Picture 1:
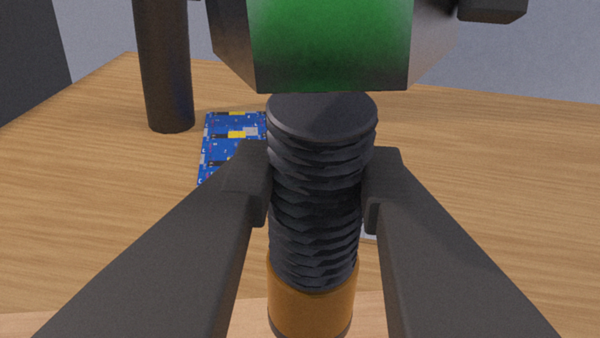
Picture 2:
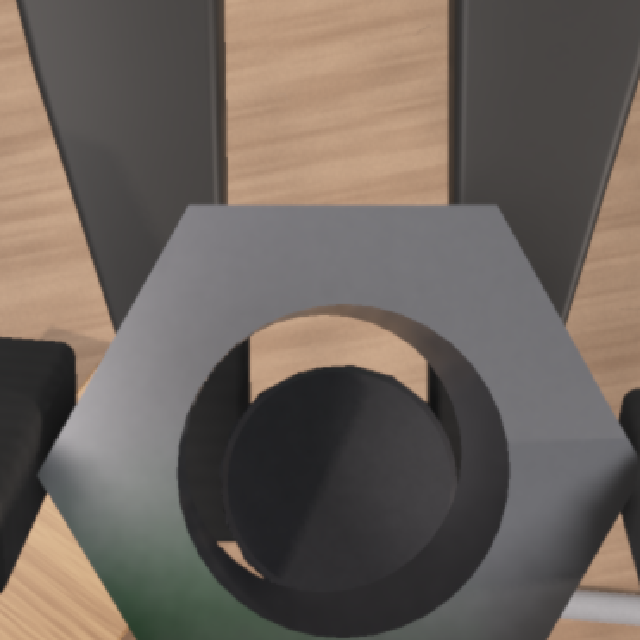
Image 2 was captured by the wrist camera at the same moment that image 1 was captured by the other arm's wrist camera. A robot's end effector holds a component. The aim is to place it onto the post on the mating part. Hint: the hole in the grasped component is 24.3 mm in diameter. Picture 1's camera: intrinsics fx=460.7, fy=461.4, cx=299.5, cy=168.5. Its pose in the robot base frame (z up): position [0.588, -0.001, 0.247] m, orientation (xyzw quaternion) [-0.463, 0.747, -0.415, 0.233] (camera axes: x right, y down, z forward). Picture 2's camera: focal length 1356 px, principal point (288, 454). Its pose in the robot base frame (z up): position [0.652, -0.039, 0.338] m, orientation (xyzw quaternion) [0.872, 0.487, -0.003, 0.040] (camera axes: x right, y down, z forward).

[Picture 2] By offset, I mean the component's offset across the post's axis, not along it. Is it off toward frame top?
Yes
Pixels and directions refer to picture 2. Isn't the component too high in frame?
Yes
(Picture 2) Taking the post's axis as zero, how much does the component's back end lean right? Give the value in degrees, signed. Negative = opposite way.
5
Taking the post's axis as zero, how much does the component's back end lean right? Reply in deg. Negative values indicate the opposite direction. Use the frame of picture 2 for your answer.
5
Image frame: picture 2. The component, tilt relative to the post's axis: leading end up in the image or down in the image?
up
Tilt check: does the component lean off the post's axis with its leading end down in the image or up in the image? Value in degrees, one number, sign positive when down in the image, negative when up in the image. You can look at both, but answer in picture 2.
-6
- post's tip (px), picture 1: (321, 104)
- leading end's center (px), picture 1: (332, 50)
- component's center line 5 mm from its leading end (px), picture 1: (331, 22)
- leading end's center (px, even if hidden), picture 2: (324, 454)
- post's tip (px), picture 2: (338, 483)
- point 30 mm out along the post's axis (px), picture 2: (339, 477)
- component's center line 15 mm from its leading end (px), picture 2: (338, 467)
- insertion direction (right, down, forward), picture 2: [0.04, 0.04, 1.00]
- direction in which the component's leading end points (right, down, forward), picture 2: [-0.05, -0.07, 1.00]
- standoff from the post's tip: 13 mm
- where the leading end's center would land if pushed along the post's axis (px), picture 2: (325, 459)
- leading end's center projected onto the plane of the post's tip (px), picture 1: (327, 110)
